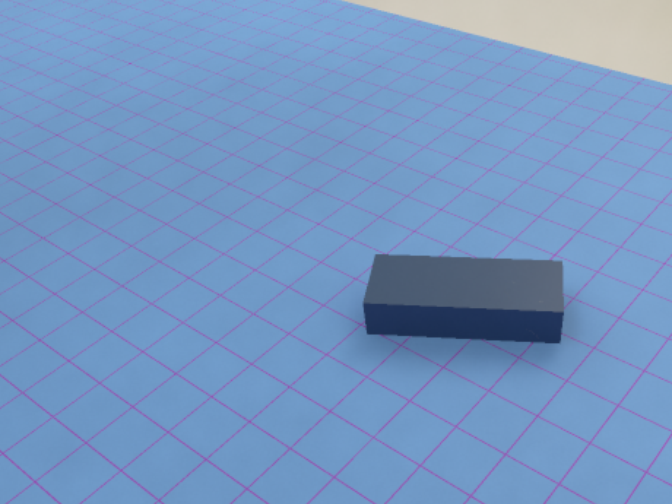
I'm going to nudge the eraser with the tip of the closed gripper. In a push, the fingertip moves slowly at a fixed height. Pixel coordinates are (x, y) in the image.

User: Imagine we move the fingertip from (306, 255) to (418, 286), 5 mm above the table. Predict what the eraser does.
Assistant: It slides along with almost no turn.
